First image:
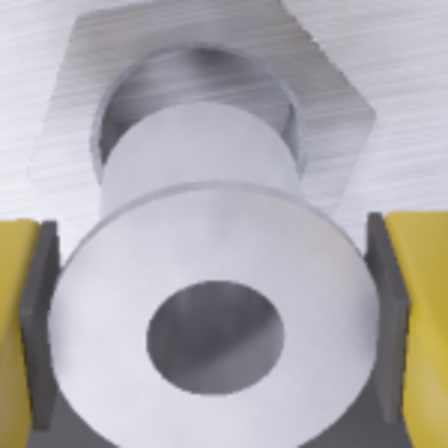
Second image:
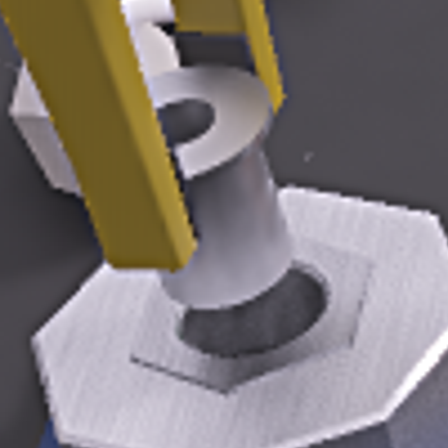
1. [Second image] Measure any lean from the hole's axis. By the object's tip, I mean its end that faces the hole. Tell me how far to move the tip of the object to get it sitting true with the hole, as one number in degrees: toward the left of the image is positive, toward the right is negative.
3°
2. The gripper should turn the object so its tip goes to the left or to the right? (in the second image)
So the tip goes to the left.
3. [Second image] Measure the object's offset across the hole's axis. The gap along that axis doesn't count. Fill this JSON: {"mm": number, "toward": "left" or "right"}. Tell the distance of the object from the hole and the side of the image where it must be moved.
{"mm": 2.0, "toward": "right"}
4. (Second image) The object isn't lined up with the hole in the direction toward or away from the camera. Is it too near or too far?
Too far
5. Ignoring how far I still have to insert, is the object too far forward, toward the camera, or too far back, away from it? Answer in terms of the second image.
It's too far back.
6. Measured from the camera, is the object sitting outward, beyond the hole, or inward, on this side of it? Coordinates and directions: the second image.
Outward
